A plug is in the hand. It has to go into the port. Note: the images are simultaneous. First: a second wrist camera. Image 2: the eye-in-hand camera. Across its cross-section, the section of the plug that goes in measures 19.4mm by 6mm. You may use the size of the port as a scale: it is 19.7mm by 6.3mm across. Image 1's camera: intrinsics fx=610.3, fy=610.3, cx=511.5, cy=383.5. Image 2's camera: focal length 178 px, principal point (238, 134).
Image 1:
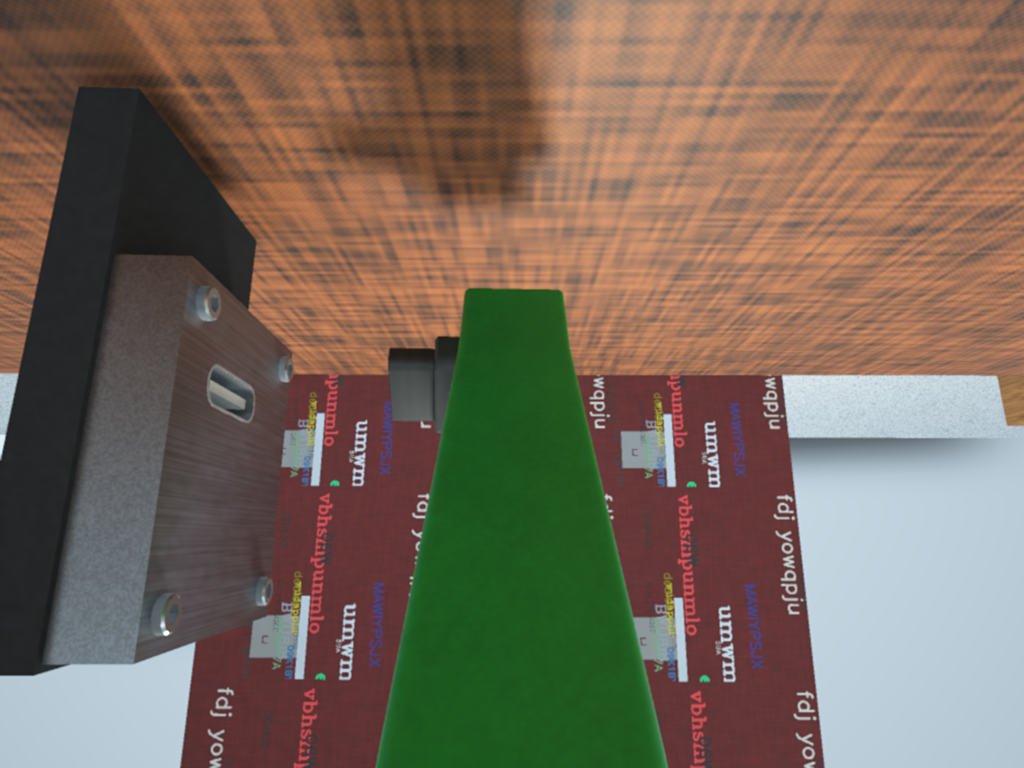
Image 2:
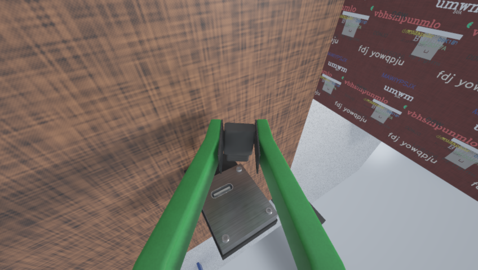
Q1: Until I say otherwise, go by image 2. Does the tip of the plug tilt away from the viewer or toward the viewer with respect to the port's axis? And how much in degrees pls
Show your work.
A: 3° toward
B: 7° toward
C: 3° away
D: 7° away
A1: Tip at (237, 158)
30 mm back along its center line: (239, 131)
If it were straight, that would be at (237, 133)
The difference has a component of 1.4 px away from the viewer
At about 0.94 px/mm, that's 1.4 / 0.94 = 1.5 mm
Its rear end leans asin(1.5 / 30) = 3° that way, so its tip points toward the viewer
So: A

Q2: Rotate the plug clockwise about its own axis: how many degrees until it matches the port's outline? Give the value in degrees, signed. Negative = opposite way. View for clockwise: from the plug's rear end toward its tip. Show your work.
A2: Across its tip, its midline runs from (225, 158) to (248, 159)
Matched to the port, that would run from (226, 162) to (246, 154)
So it's rolled about 31° clockwise
So: -31

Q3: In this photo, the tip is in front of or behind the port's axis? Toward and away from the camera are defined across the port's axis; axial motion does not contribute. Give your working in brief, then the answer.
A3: Image 2: tip at (237, 158), port at (222, 190)
Image 1: tip at (390, 385), port at (233, 395)
Let g be the gap along the axis, d the offset away from image 2's camera, and s the offset to the right in image 2
s ≈ 13.7 mm
In image 2 it looks 23.8 mm out along the axis: 0.48 g + 0.87 d - 0.08 s = 23.8
In image 1 it looks 30.5 mm out along the axis: 0.93 g + 0.24 d + 0.29 s = 30.5
Solving: g = 24.6 mm, d = 15.0 mm
So: behind

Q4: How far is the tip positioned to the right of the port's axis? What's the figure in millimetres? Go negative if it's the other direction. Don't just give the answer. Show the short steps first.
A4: Tip at (237, 158), port at (222, 190)
Gap along the axis ≈ 24.8 mm
Pushed straight in, it lands at (236, 175)
Its miss has a component of 15.2 px to the right
Scale that way ≈ 1.11 px/mm
Offset = 15.2 / 1.11 = 13.7 mm
So: +13.7
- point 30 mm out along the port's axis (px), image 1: (402, 397)
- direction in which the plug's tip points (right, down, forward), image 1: [-0.99, -0.01, -0.11]
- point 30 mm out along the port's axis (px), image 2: (220, 170)
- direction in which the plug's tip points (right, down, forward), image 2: [-0.07, 0.75, 0.65]
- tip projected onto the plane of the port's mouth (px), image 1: (272, 383)

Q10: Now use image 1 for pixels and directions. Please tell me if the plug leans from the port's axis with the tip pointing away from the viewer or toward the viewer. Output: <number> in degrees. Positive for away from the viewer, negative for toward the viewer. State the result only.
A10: -4

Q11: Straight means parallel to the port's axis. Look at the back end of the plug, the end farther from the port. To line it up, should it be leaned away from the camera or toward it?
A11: Toward it
